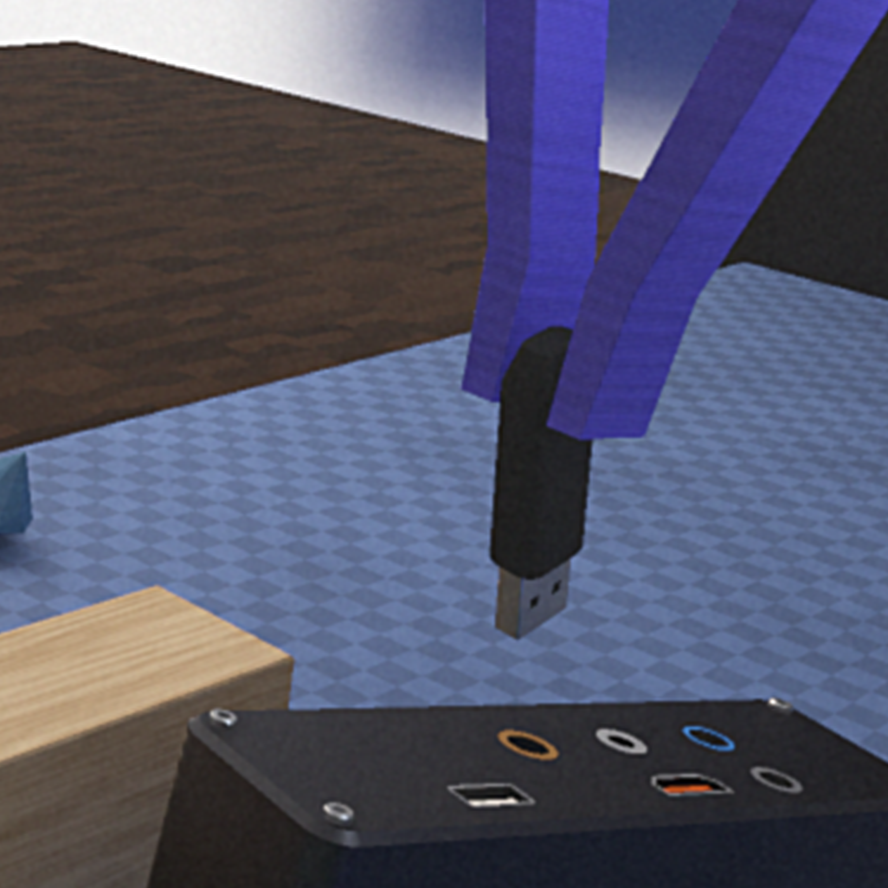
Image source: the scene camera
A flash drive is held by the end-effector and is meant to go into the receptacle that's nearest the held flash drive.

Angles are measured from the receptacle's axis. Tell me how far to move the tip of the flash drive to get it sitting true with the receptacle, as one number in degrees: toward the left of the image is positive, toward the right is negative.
8.5°
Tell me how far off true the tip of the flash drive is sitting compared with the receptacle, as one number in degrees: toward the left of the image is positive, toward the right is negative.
-8.5°
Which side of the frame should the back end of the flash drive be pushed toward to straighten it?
Right
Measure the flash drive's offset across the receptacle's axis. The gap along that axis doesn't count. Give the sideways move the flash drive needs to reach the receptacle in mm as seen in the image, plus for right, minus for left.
+1.5 mm
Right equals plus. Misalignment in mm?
-1.5 mm
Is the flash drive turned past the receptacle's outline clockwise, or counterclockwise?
counterclockwise
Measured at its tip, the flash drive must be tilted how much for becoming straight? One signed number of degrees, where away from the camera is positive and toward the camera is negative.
-21.1°
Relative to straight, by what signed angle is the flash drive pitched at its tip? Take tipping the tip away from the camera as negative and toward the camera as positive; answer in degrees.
-21.1°
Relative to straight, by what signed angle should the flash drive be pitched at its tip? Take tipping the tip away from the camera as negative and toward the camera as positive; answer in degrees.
+21.1°
